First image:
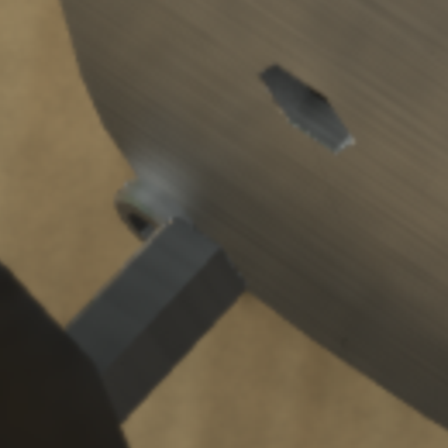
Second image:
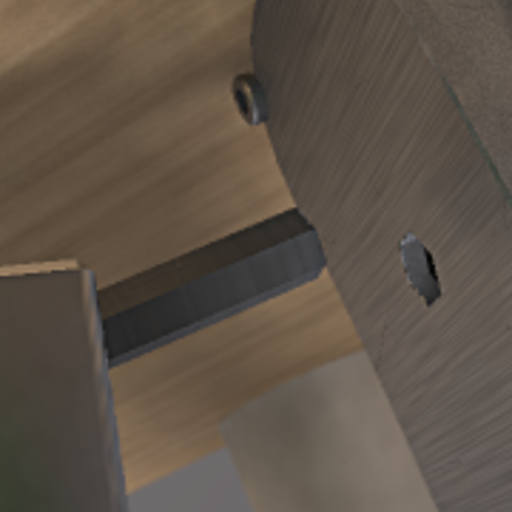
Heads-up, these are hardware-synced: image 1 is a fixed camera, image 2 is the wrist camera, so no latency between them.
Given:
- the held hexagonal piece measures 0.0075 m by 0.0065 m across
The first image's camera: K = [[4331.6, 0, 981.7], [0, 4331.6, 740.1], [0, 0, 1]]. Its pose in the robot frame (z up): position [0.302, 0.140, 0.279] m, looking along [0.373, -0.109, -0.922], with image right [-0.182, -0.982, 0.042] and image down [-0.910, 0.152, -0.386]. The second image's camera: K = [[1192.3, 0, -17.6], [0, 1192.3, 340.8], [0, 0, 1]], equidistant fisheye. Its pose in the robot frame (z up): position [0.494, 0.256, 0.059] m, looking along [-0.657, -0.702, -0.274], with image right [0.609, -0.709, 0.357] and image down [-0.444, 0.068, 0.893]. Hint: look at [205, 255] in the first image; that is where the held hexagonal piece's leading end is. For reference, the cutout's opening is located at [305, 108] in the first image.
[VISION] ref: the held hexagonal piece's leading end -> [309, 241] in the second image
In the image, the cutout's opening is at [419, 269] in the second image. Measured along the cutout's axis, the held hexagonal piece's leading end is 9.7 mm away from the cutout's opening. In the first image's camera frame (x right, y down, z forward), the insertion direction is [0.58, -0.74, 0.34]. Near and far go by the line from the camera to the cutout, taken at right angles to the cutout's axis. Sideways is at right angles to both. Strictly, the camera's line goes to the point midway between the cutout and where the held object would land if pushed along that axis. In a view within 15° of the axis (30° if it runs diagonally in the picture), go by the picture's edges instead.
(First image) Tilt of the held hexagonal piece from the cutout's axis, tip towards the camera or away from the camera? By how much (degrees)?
Away, 2°

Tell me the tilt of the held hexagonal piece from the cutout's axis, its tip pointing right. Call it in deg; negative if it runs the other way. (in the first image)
1
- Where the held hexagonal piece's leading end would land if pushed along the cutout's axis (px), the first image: [301, 150]
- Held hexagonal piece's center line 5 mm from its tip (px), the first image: [155, 308]

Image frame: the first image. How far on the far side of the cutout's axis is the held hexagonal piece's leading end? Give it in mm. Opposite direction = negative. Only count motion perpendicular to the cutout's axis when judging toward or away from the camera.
6

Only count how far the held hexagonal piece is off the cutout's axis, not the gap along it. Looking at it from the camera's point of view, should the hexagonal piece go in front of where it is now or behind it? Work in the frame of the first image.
front
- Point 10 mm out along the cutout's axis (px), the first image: [205, 218]
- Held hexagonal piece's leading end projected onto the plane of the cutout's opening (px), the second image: [394, 208]
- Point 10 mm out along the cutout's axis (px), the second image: [332, 305]

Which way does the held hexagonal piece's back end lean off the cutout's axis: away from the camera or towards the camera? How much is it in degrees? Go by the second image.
0°
